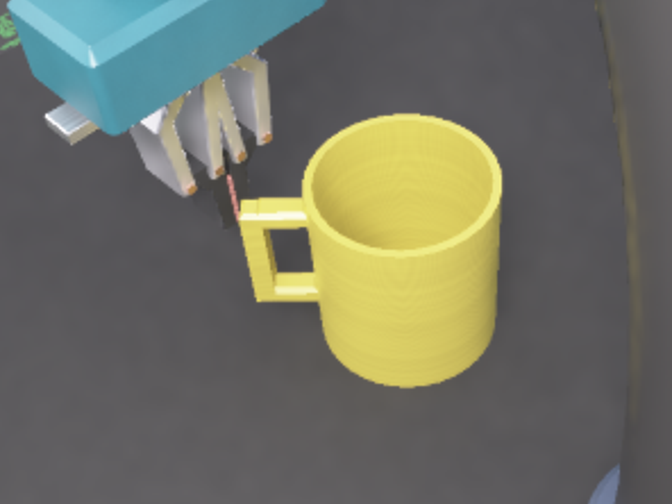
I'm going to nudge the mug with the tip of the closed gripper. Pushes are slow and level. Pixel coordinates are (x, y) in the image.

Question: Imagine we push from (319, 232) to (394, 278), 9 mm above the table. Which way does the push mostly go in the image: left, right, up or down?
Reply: right

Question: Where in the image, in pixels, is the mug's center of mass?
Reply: (392, 264)

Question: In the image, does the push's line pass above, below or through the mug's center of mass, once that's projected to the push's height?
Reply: Above it

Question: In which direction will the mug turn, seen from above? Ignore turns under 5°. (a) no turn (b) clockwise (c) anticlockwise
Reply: b
